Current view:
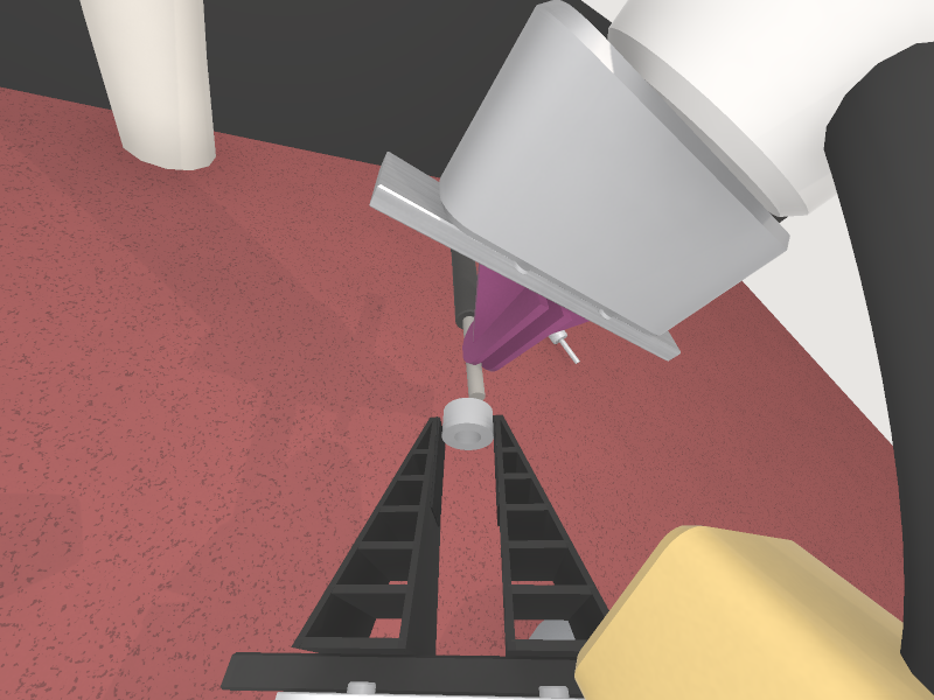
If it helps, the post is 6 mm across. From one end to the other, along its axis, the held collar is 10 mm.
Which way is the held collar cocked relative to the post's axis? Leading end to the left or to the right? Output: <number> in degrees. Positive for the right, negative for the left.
4
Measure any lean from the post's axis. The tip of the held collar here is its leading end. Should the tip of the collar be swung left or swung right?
It should be swung left.
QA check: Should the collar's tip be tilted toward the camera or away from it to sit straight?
The tip should be tilted 3° toward the camera.
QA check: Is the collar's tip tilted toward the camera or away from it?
The tip is tilted 3° away from the camera.
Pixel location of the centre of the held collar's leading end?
(468, 411)
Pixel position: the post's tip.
(477, 397)
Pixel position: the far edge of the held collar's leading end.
(469, 425)
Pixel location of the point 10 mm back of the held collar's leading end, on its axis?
(467, 436)
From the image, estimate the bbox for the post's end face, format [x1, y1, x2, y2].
[468, 392, 485, 402]
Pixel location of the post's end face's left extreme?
(468, 398)
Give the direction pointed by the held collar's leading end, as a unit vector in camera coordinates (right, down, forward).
[0.02, -0.71, 0.70]
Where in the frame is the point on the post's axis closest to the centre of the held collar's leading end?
(478, 409)
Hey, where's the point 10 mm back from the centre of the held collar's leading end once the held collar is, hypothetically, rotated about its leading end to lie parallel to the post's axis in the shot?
(470, 437)
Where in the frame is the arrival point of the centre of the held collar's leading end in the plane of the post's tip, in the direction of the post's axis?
(467, 399)
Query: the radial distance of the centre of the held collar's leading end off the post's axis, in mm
4 mm
